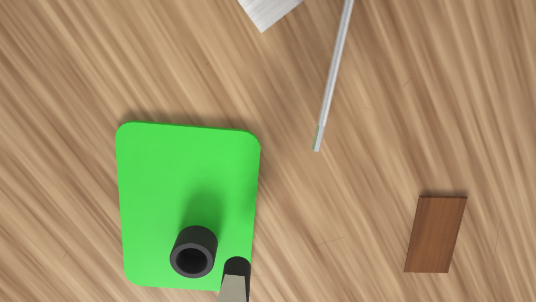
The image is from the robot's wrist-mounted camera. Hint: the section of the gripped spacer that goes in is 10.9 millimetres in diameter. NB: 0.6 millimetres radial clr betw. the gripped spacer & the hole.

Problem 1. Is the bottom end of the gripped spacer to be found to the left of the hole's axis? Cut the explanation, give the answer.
No

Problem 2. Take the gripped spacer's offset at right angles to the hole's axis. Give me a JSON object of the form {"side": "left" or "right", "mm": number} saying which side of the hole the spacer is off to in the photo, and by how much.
{"side": "right", "mm": 18.3}

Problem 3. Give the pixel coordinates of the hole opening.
[191, 261]

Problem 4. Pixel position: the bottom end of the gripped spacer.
[237, 267]

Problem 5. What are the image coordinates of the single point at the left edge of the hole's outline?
[176, 258]

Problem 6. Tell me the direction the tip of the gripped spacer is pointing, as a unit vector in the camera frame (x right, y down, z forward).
[0.00, -0.36, 0.93]

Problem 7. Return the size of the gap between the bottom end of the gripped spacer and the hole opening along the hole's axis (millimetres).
0.1 mm

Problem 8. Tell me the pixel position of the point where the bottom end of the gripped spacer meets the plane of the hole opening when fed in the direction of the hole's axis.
[237, 267]
